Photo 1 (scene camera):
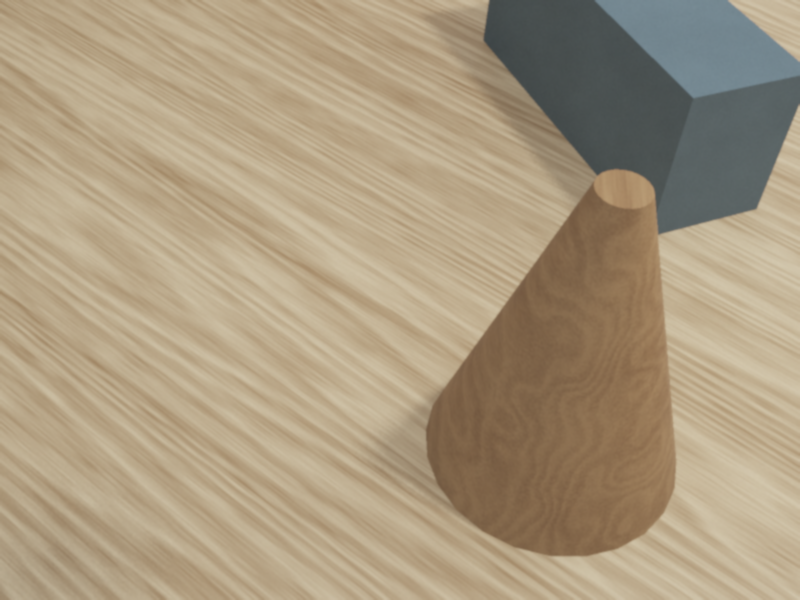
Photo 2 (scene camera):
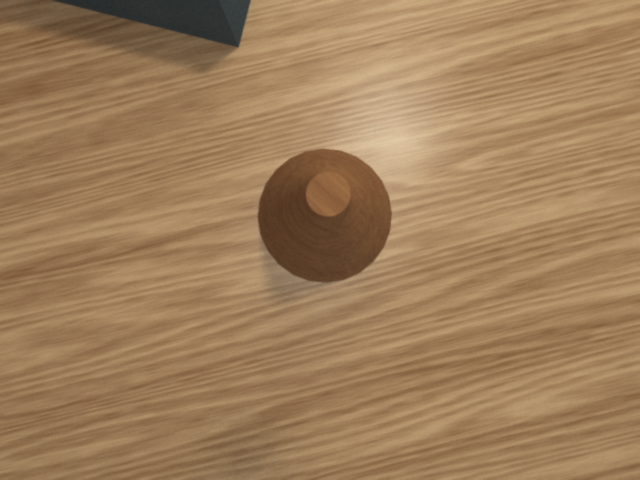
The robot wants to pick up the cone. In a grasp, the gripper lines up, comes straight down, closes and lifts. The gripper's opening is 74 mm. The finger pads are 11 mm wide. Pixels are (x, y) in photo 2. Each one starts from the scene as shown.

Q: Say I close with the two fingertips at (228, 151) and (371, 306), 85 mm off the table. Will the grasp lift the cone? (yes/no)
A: no

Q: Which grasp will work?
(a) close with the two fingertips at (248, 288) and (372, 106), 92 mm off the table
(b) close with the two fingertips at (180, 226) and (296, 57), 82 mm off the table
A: (a)

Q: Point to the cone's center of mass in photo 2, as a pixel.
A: (325, 211)

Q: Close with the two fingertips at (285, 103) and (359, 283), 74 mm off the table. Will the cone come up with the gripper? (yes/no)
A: yes

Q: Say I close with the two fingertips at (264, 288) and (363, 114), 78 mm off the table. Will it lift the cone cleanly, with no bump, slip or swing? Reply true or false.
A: true

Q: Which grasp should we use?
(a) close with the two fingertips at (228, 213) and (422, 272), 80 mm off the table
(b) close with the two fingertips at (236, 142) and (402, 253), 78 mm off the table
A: (b)
